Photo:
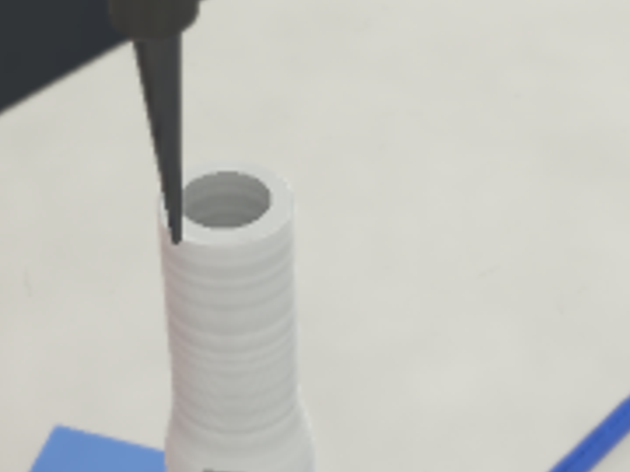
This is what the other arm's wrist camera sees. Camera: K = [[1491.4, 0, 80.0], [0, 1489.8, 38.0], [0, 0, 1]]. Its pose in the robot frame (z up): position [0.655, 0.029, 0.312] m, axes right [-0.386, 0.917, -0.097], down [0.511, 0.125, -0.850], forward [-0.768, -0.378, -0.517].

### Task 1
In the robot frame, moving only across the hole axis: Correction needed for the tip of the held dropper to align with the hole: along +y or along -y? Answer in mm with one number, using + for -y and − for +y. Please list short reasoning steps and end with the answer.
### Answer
Move right ≈ 6.1 mm, along [-0.36, 0.93, 0.00]
Move farther from the camera ≈ 15.5 mm, along [-0.93, -0.36, 0.00]
y: 6.1 × 0.93 + 15.5 × -0.36 = 0.1 mm
Final answer: -0.1

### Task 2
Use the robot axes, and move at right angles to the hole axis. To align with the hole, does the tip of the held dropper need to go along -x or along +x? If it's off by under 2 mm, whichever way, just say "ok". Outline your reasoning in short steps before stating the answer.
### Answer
Move right ≈ 6.1 mm, along [-0.36, 0.93, 0.00]
Move farther from the camera ≈ 15.5 mm, along [-0.93, -0.36, 0.00]
x: 6.1 × -0.36 + 15.5 × -0.93 = -16.6 mm
Final answer: -x

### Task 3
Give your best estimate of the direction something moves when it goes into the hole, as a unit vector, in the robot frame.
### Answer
[0.00, 0.00, -1.00]

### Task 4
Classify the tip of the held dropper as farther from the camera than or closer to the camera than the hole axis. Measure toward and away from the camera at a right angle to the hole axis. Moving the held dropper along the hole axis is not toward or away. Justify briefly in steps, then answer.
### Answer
Tip at (176, 241), hole at (224, 199)
Gap along the axis ≈ 6.4 mm
Pushed straight in, it lands at (180, 284)
Its miss has a component of 81.6 px closer to the camera
Scale that way ≈ 5.28 px/mm
Offset = 81.6 / 5.28 = 15.5 mm
Final answer: closer

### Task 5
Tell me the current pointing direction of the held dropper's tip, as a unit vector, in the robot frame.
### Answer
[-0.09, -0.03, -1.00]

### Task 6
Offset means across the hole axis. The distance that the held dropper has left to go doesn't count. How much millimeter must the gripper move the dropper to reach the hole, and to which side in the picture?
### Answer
6.1 mm to the right

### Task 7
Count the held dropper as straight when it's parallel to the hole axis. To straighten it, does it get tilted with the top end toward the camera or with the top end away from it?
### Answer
Top away

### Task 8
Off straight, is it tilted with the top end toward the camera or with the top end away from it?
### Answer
Top toward

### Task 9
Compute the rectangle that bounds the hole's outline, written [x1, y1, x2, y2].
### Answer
[177, 171, 271, 228]

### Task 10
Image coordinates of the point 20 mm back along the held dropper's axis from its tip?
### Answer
(163, 106)

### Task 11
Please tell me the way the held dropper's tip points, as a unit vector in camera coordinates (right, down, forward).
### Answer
[0.11, 0.79, 0.60]

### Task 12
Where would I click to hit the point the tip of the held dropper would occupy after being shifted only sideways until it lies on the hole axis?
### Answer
(222, 158)

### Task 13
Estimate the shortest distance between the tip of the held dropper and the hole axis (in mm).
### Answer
16.6
